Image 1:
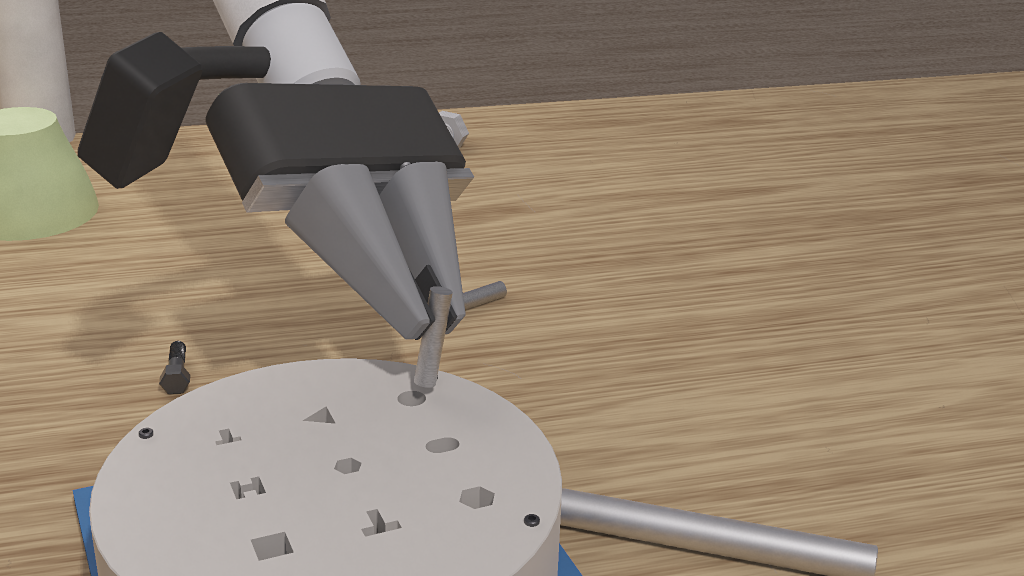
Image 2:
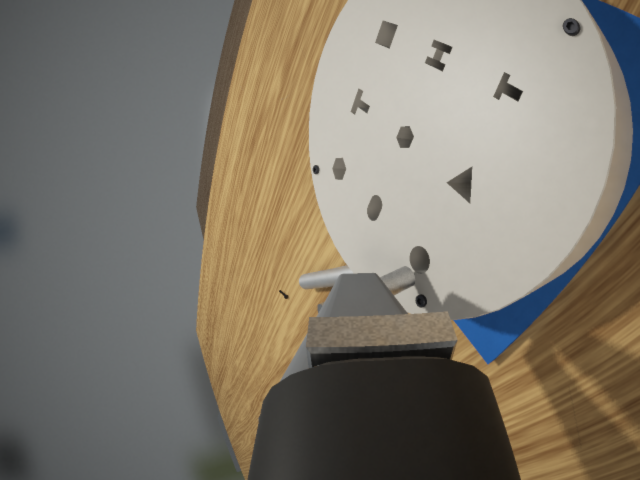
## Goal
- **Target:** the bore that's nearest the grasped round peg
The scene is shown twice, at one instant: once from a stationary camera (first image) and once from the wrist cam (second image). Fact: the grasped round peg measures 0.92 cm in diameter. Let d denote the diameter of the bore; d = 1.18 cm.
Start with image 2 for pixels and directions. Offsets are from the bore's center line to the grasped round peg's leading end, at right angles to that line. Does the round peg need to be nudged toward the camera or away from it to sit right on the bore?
Toward it
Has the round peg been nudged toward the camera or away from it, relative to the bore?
Away from it
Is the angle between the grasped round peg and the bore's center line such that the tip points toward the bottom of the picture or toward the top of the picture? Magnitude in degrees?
up, 10°
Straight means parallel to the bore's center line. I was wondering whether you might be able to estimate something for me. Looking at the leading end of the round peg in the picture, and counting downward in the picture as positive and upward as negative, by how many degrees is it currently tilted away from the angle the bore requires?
-10°
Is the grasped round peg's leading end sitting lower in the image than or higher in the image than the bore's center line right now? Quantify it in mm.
lower, 6 mm
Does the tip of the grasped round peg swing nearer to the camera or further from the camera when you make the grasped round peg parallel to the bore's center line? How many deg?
further, 7°
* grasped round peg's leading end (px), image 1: (424, 382)
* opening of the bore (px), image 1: (411, 398)
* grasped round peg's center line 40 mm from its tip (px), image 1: (441, 292)
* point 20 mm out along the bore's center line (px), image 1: (411, 356)
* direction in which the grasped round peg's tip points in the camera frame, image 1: [-0.18, 0.93, 0.32]
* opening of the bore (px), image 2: (419, 259)
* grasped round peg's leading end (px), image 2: (407, 276)
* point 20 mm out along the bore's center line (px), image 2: (383, 267)
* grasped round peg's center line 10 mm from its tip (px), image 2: (389, 285)
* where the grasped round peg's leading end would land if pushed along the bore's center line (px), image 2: (415, 274)
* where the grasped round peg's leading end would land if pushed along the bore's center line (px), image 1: (424, 392)
